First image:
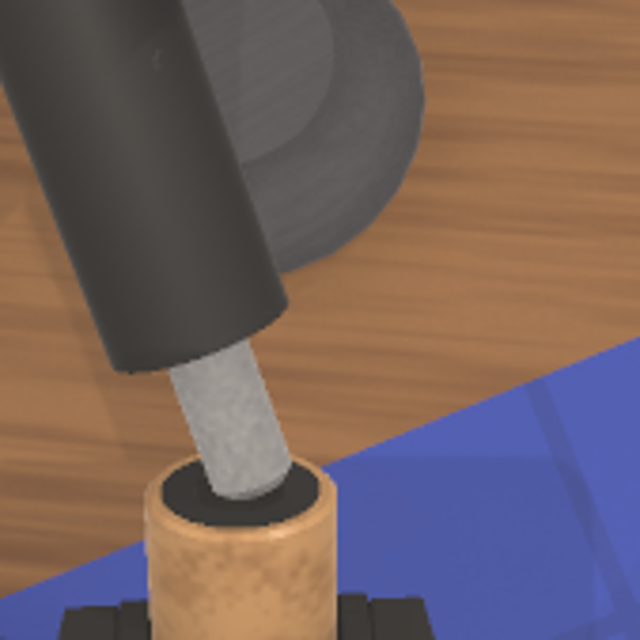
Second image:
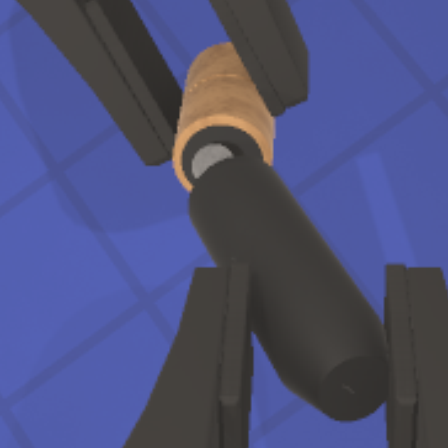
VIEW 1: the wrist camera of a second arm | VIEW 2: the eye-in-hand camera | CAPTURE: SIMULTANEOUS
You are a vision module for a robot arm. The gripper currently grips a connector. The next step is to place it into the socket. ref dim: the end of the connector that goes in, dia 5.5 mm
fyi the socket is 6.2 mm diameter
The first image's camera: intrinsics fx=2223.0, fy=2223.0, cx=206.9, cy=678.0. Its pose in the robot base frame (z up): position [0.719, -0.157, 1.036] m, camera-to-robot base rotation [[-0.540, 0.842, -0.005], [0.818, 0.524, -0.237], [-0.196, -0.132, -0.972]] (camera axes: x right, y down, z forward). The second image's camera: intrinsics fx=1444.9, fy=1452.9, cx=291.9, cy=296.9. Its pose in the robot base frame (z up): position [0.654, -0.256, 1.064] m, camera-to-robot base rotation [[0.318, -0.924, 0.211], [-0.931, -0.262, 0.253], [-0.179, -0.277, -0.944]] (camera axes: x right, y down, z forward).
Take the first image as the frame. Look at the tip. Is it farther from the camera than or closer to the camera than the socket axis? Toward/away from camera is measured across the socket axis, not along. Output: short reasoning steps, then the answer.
The first image: tip at [256, 486], socket at [240, 490]
The second image: tip at [210, 161], socket at [222, 162]
Let g be the gap along the axis, d the offset away from the first image's camera, and s the offset to the right in the first image
s ≈ 1.1 mm
In the first image it looks 0.2 mm out along the axis: 0.88 g + 0.47 d = 0.2
In the second image it looks -1.5 mm across the axis (right is positive): 0.55 d - 0.84 s = -1.5
Solving: g = 0.8 mm, d = -1.0 mm
Final answer: Closer
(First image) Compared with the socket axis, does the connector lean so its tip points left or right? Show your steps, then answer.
Tip at [256, 486]
30 mm back along its center line: [92, 44]
If it were straight, that would be at [245, 30]
The difference has a component of 155.9 px left
At about 16.83 px/mm, that's 155.9 / 16.83 = 9.3 mm
Its rear end leans asin(9.3 / 30) = 18° that way, so its tip points right
Final answer: Right
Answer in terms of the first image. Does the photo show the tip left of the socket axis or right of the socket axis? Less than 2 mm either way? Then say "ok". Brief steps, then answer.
Tip at [256, 486], socket at [240, 490]
Gap along the axis ≈ 0.8 mm
Pushed straight in, it lands at [256, 497]
Its miss has a component of 16.2 px right
Scale that way ≈ 15.14 px/mm
Offset = 16.2 / 15.14 = 1.1 mm
Final answer: ok
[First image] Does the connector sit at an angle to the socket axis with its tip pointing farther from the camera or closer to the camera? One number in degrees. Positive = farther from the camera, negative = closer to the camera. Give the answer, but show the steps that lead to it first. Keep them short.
If it were straight, the connector would be seen about 62° from end-on
It's seen about 71° from end-on
Its rear end leans 71 - 62 = 9° farther from the camera, so its tip points closer to the camera
Final answer: -9
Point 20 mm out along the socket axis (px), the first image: [232, 201]
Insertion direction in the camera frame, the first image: [0.03, 0.84, 0.54]
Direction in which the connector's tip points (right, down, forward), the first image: [0.34, 0.86, 0.39]
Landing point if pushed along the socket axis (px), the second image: [211, 158]
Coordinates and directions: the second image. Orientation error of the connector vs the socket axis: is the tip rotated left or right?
Left
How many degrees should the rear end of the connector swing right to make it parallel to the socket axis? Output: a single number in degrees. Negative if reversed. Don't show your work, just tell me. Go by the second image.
-19
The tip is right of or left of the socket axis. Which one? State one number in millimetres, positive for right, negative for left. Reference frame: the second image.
-1.5
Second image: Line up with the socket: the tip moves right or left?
Right
